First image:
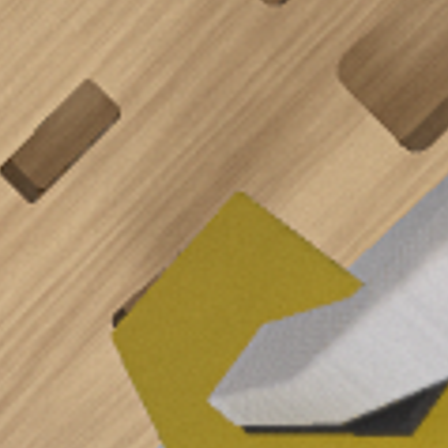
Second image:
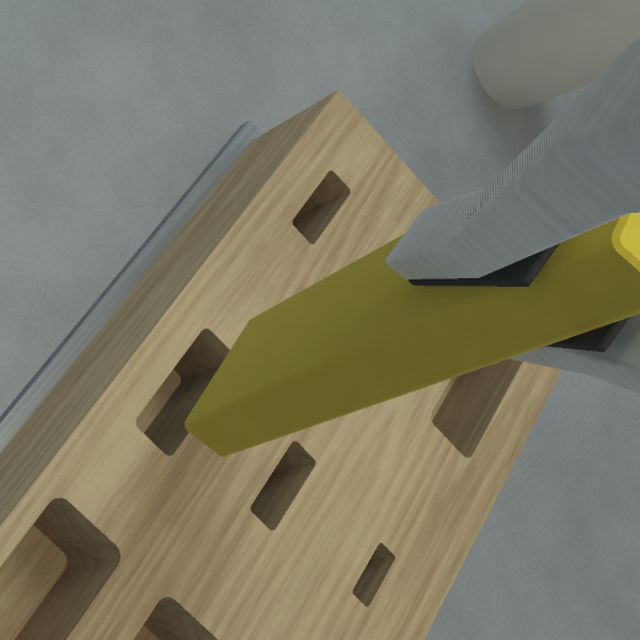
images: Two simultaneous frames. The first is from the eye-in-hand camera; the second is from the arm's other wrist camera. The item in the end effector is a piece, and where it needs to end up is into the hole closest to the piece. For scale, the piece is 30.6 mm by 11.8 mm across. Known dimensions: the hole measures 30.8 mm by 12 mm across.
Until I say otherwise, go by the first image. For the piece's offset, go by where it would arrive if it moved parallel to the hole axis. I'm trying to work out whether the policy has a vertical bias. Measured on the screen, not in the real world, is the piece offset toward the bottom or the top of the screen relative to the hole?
Top
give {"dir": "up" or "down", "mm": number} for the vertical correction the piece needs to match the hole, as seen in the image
{"dir": "down", "mm": 2.2}
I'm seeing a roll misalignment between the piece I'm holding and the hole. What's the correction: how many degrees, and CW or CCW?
4° CW
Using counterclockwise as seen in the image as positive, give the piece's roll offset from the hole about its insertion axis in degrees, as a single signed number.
4
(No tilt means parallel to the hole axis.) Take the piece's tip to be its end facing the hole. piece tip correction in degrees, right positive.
7
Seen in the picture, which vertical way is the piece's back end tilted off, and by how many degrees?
Down, 2°
